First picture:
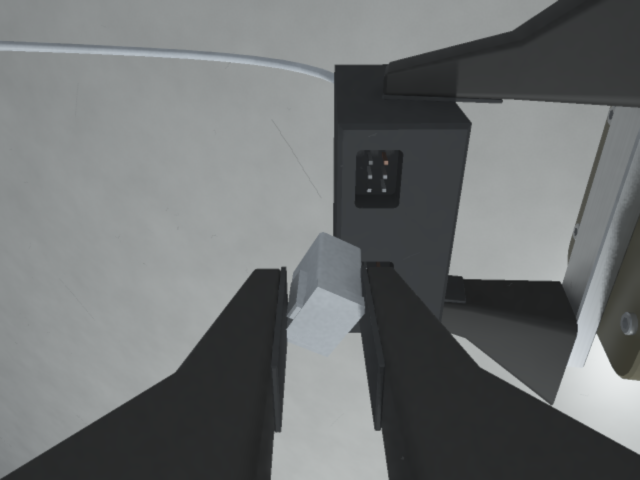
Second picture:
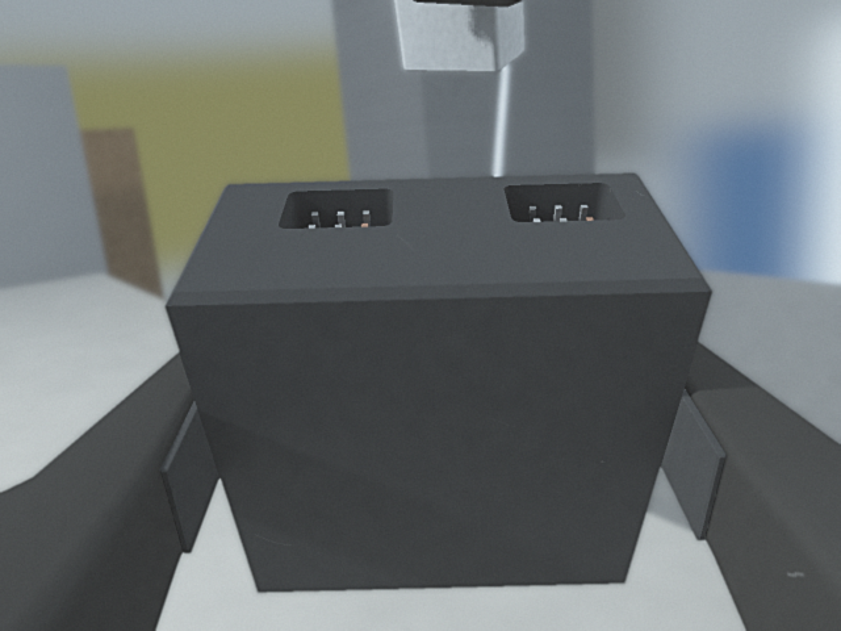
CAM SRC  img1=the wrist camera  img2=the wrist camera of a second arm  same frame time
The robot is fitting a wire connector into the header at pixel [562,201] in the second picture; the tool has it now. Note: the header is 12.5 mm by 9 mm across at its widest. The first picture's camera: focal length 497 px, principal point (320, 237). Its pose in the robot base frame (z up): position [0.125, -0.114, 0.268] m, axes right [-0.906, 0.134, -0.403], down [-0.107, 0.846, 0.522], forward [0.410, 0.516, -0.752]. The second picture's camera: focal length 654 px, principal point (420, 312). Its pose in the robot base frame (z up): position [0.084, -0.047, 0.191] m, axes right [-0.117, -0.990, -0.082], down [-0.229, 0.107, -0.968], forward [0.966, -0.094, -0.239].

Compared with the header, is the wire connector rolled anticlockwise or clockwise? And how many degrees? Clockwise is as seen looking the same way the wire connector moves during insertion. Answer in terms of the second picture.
Clockwise, 29°
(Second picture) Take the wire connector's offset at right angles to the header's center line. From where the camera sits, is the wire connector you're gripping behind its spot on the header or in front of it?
Behind
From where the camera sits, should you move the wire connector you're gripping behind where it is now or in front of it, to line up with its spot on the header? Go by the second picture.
In front
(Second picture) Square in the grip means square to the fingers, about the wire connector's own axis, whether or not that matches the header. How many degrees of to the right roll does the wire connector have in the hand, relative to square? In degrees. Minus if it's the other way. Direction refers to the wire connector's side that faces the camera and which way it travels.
-28
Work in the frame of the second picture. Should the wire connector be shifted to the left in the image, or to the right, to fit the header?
It should be shifted to the right.
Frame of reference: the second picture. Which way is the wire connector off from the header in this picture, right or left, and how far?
Left, 12.1 mm
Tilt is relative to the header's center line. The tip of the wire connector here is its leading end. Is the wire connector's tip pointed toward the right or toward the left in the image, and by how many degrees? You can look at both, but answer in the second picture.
Toward the right, 6°
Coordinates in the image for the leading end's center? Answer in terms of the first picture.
(326, 261)
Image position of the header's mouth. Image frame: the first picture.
(378, 180)
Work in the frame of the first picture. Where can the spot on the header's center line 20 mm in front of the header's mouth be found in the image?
(389, 231)
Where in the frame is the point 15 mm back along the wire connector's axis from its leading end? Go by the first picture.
(322, 320)
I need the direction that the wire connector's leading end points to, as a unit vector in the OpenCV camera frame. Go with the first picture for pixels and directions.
[0.04, -0.60, 0.80]
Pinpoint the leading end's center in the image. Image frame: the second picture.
(464, 61)
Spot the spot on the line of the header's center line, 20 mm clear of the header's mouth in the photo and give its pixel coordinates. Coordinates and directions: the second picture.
(584, 12)
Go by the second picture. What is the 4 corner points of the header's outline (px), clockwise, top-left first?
(502, 185), (607, 182), (627, 219), (512, 222)
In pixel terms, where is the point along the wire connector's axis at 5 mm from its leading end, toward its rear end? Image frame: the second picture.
(460, 14)
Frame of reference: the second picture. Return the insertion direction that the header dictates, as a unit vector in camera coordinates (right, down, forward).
[0.02, 0.80, 0.60]
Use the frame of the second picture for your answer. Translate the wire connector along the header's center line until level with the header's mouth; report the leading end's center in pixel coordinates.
(462, 166)
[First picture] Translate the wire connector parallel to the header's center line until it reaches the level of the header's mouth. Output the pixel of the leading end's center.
(326, 227)
